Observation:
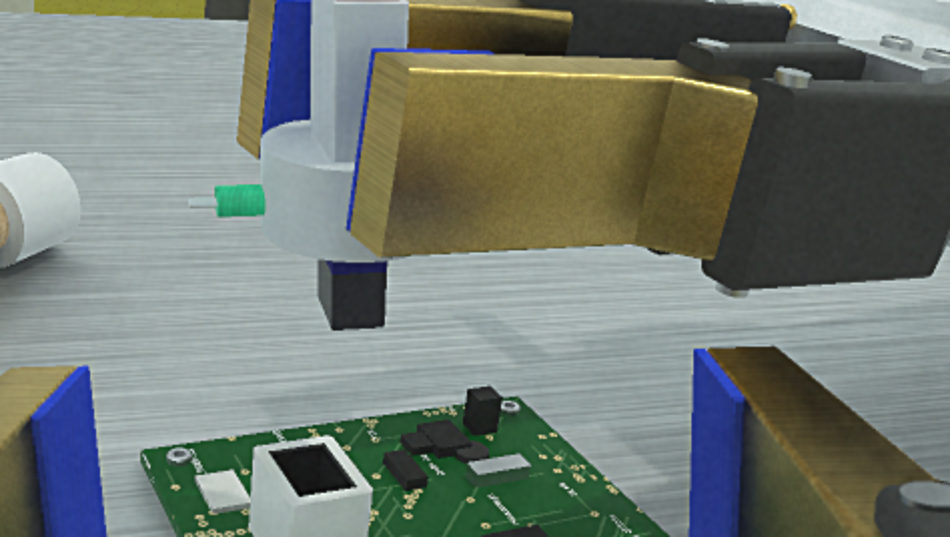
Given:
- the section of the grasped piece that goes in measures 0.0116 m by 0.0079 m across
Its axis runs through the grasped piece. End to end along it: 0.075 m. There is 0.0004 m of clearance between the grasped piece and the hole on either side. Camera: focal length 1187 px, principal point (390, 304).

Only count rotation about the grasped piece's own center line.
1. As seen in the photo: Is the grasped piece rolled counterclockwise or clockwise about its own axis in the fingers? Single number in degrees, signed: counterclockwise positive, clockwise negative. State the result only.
-17
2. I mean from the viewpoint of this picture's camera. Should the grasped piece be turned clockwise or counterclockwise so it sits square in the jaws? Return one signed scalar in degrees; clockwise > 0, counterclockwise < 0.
-17
